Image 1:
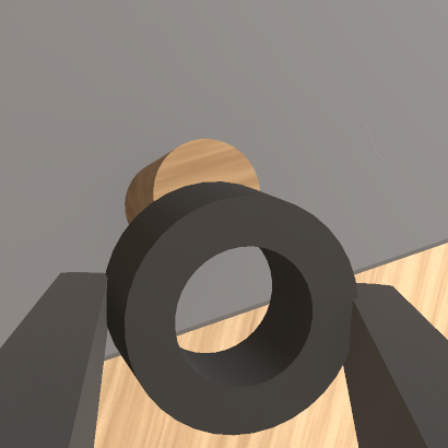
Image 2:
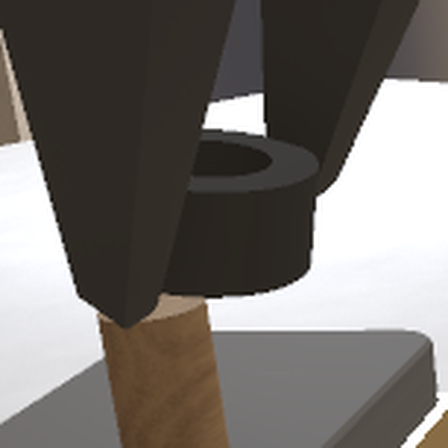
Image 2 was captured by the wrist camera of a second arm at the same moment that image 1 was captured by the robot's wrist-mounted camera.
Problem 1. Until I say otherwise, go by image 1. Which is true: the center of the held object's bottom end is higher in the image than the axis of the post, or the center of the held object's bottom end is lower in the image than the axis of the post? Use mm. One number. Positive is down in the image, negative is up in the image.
10.6

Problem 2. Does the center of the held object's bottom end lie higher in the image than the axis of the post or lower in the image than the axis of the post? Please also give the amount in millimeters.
Lower, 10.6 mm

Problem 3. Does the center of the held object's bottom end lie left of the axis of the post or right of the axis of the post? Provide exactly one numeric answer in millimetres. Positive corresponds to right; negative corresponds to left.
-1.3

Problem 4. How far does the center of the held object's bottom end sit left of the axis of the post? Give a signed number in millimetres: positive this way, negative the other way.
1.3

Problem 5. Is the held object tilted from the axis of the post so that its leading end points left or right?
Left

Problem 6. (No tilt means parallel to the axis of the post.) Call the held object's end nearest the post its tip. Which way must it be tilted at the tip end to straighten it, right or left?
right

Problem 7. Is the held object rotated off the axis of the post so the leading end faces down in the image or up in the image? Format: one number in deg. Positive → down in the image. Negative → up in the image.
-12.8

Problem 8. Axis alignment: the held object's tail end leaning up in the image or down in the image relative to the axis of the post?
Down
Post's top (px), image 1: [207, 193]
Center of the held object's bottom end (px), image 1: [211, 290]
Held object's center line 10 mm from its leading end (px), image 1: [242, 315]
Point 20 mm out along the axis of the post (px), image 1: [264, 174]
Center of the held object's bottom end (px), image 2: [201, 258]
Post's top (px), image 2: [151, 305]
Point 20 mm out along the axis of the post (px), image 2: [120, 125]
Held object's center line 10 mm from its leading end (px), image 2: [205, 164]
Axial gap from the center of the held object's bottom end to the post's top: 6.3 mm
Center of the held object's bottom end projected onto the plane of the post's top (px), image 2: [210, 316]
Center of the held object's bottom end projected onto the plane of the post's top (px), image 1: [196, 289]
